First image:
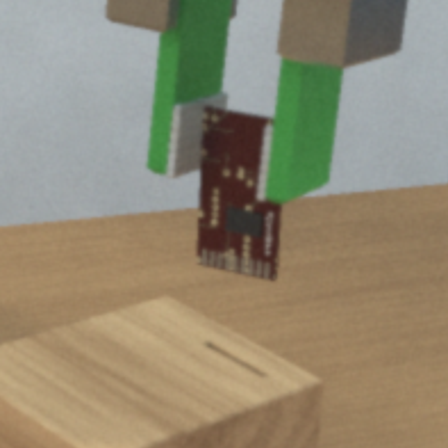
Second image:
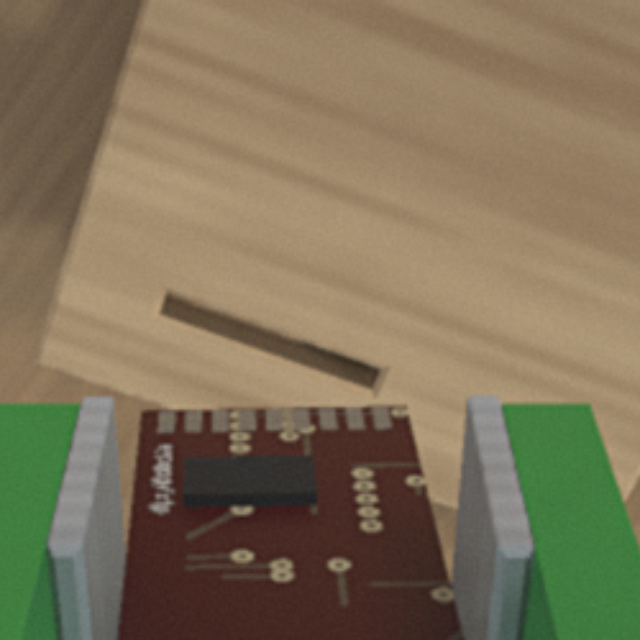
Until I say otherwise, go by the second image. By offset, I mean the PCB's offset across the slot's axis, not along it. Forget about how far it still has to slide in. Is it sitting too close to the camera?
Yes

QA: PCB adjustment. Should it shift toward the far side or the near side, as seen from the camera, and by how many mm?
Far side, 2.5 mm

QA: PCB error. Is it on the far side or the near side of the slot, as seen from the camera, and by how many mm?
Near side, 2.5 mm

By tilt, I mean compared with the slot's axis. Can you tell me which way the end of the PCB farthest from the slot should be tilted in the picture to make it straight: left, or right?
Left

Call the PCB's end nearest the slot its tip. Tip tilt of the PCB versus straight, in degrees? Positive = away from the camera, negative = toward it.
-3°

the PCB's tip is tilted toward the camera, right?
yes

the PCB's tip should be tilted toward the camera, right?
no

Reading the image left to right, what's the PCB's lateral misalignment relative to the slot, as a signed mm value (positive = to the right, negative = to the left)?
+0.6 mm

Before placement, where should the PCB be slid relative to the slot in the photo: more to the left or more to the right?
It should be slid more to the left.

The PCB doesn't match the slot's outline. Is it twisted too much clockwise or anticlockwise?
anticlockwise

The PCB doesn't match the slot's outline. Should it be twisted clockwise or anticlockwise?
clockwise

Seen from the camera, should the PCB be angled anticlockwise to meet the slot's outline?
No
